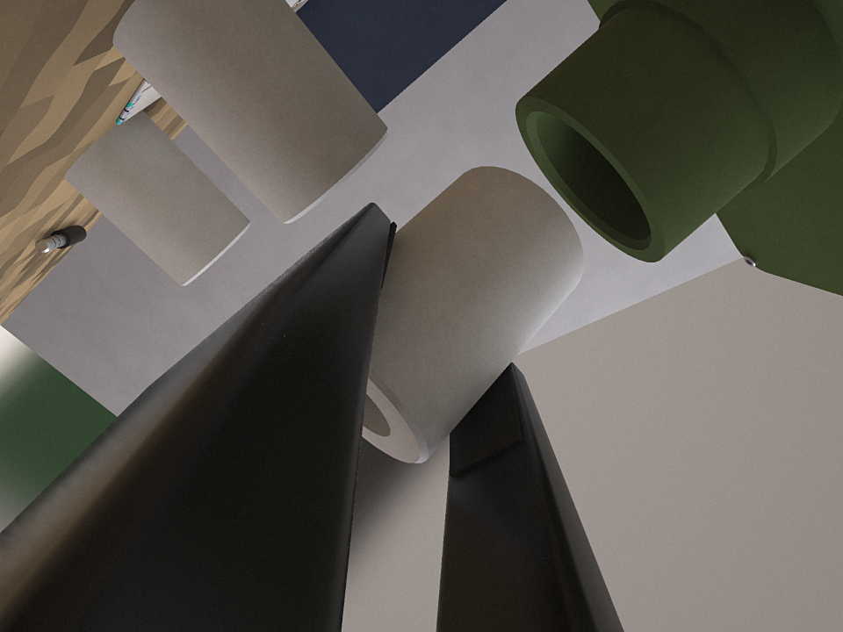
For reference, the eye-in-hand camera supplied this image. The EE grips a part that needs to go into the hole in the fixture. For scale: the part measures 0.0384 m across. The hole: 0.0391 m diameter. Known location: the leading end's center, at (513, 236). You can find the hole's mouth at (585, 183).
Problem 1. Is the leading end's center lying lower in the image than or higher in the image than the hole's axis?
Higher
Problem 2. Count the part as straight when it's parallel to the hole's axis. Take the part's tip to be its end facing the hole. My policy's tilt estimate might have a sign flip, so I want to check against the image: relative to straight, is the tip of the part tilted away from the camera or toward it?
The tip is tilted away from the camera.
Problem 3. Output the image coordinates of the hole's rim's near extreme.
(607, 164)
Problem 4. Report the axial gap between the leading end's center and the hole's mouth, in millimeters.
21 mm
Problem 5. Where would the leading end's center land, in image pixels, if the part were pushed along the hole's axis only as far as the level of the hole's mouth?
(581, 176)
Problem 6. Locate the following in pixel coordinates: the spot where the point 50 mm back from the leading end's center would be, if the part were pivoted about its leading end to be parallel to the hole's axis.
(358, 371)
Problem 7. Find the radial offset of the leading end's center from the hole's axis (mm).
2 mm
